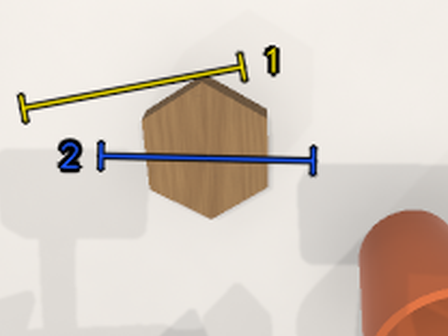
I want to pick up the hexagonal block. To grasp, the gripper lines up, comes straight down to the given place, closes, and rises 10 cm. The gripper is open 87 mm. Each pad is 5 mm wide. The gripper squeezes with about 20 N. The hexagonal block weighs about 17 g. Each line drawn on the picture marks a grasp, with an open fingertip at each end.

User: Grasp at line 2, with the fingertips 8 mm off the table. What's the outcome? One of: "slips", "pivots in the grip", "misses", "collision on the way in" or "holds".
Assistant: holds
